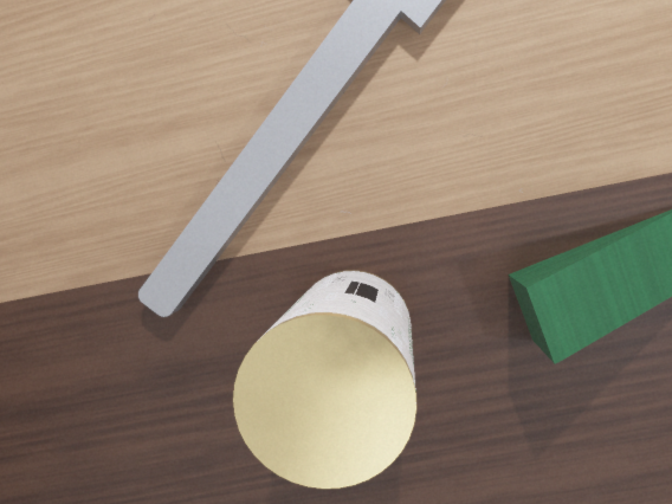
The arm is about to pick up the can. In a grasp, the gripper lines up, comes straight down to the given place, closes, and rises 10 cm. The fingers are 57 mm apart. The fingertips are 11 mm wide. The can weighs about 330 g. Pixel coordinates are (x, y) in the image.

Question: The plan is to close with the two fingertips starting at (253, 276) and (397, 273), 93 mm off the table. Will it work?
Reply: No.
